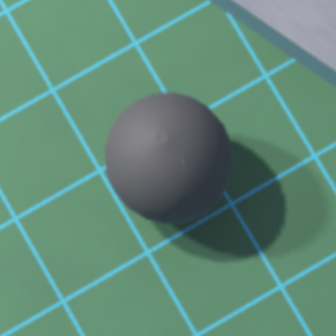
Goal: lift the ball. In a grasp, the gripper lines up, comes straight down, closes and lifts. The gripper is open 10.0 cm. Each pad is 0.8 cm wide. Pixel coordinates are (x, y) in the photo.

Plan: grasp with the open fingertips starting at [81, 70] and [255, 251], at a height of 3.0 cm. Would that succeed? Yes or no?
Yes
